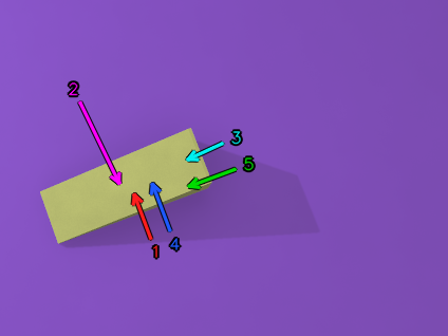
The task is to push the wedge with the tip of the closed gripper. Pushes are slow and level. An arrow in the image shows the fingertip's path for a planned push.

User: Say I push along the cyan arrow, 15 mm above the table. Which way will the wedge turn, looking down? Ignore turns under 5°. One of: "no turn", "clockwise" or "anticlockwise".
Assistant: no turn
